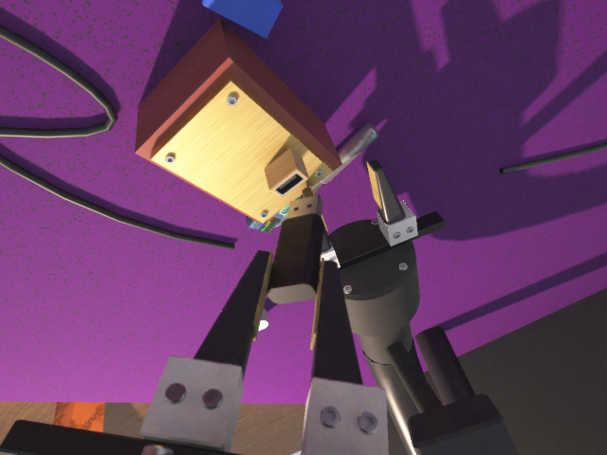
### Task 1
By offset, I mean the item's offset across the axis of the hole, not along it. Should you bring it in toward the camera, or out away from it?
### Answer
Out away from it
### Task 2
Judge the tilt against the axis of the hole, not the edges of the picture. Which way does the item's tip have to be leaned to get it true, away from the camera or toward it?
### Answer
Toward
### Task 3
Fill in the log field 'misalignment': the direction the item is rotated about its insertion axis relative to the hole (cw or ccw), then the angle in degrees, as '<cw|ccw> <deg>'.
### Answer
cw 16
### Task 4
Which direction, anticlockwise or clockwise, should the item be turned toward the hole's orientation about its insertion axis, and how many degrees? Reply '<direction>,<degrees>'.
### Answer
anticlockwise,16
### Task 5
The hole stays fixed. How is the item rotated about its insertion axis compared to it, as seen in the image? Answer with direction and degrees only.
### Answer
clockwise 16 degrees
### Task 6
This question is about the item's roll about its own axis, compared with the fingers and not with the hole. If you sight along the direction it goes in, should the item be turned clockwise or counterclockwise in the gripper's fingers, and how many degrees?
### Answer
Clockwise, 28 degrees
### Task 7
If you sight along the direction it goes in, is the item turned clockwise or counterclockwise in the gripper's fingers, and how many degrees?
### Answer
Counterclockwise, 28 degrees
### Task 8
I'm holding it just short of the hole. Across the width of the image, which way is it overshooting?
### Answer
To the right.
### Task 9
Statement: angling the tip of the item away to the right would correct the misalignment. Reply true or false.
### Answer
false
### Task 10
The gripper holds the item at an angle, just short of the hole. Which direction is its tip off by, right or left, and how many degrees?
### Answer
Right, 18 degrees
